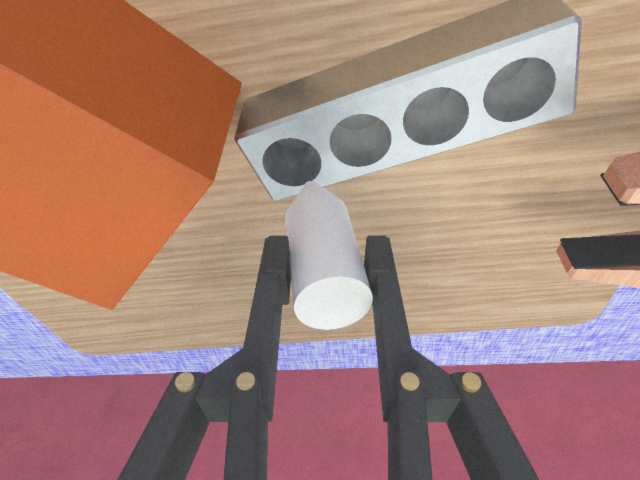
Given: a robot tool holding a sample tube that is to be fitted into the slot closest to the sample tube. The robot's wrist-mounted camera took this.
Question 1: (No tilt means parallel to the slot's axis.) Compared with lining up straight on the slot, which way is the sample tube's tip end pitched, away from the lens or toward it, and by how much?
Away from the lens, 7.1°
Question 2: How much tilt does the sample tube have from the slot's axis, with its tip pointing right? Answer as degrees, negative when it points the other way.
-7.2
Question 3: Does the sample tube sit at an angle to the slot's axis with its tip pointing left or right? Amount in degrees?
Left, 7.2 degrees
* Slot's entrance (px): (292, 163)
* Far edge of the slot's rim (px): (291, 186)
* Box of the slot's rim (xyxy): [262, 138, 321, 186]
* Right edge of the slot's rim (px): (321, 165)
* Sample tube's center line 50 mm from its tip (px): (326, 268)
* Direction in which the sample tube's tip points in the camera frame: [-0.13, -0.65, 0.75]
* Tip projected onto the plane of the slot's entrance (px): (311, 168)
